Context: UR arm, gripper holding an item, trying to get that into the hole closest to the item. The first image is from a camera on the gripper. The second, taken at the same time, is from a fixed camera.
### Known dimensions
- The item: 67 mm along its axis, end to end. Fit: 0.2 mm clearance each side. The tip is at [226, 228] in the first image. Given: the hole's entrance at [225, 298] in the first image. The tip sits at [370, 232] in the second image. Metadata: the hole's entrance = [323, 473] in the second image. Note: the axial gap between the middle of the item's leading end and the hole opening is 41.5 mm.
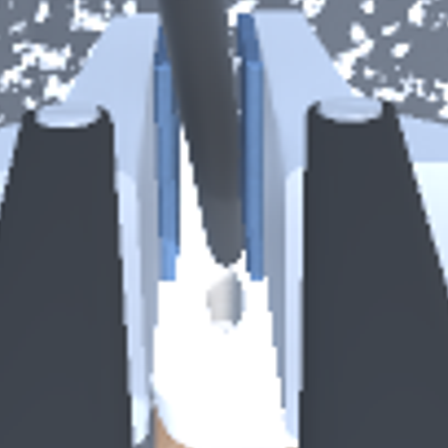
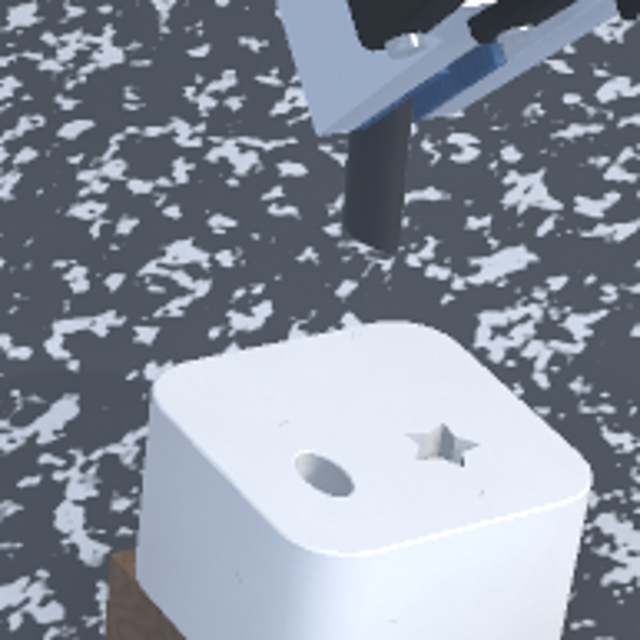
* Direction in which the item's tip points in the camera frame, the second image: [-0.13, 0.76, 0.63]
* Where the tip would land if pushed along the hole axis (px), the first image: [225, 318]
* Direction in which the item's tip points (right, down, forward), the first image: [0.07, 0.45, 0.89]
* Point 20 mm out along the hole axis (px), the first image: [225, 258]
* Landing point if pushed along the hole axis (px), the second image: [335, 486]
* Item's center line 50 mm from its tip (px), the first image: [198, 38]
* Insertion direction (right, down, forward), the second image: [-0.18, 0.78, 0.60]
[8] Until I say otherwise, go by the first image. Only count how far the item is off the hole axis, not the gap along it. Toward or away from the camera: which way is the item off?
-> Toward the camera
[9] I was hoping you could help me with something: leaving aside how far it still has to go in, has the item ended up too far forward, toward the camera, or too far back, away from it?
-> forward
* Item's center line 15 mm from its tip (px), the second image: [378, 133]
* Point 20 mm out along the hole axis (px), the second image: [339, 355]
